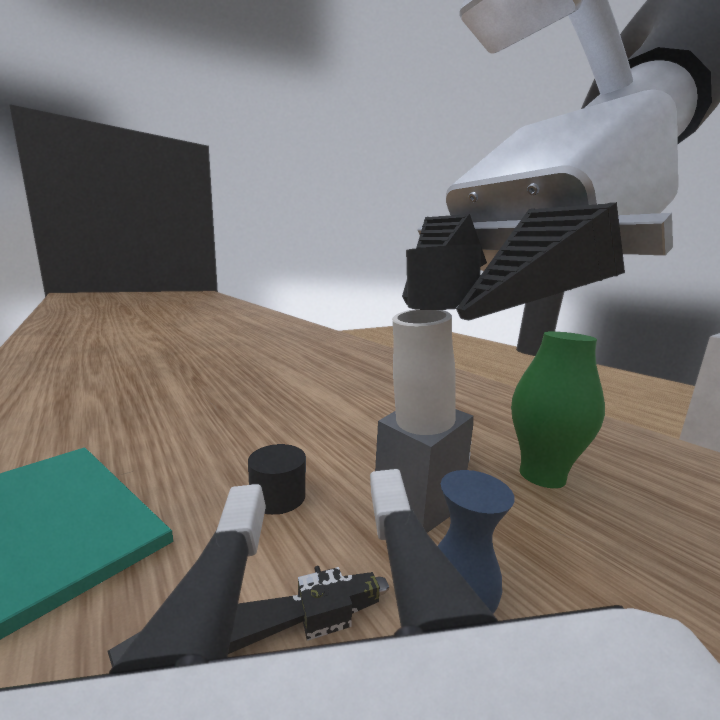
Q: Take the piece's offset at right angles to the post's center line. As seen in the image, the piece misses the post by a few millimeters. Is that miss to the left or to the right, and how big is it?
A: To the right, 10.2 mm
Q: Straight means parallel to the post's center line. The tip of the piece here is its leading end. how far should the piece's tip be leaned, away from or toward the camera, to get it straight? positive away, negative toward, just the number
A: +8°
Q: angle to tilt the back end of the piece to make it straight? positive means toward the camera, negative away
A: +8°
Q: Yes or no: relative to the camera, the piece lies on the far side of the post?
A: No
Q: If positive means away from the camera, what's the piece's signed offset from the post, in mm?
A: -5.3 mm
